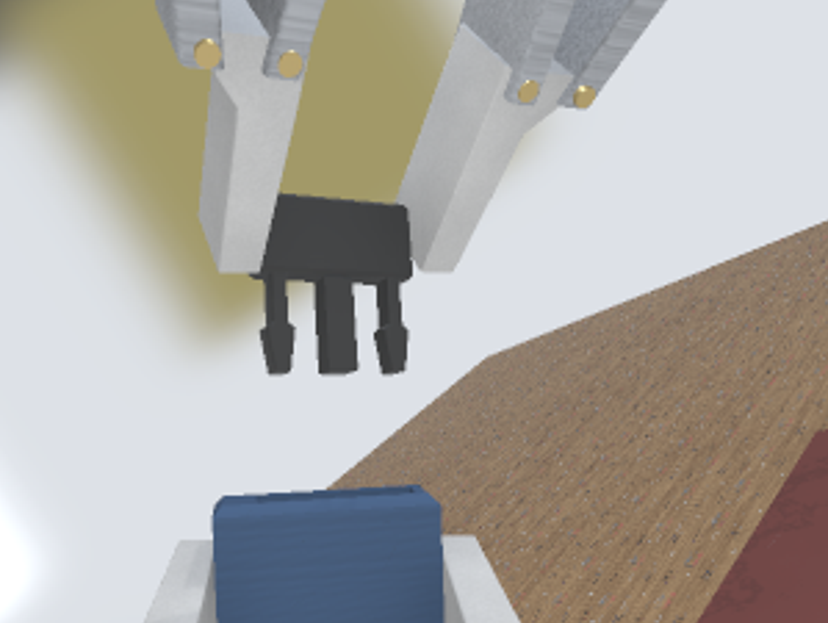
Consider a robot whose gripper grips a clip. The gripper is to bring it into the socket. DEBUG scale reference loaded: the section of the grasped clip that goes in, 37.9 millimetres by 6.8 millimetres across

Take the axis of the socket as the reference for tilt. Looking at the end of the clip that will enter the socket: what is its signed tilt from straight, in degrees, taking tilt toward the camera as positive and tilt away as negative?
9°

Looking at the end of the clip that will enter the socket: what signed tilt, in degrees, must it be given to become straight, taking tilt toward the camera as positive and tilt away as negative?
-9°

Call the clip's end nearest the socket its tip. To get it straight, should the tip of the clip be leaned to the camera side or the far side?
Lean it 9° to the far side.

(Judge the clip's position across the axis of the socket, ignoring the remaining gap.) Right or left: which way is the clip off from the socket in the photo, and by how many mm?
Right, 1.9 mm

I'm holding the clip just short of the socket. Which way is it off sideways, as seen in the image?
Right.

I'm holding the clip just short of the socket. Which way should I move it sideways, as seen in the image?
Left.
